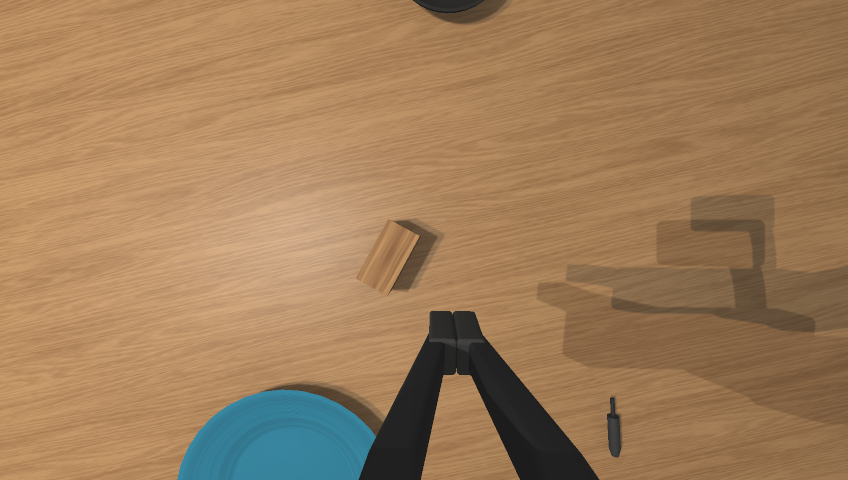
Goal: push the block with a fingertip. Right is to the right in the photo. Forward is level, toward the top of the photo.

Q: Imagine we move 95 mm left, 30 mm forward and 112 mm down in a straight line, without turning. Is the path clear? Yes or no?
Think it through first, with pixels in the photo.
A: Path of the gripper's tip: [452, 325] to [329, 253]
Height above the table: 179 mm to 67 mm
Nothing is in the way.
Answer: Yes
